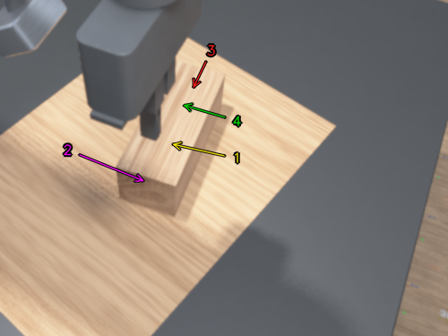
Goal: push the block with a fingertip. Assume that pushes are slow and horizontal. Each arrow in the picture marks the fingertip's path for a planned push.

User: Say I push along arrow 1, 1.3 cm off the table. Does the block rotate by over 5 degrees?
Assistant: No.

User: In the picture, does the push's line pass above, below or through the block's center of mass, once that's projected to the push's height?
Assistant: Through it

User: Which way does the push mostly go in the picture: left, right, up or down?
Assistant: left

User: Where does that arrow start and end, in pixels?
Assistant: From (224, 155) to (173, 144)
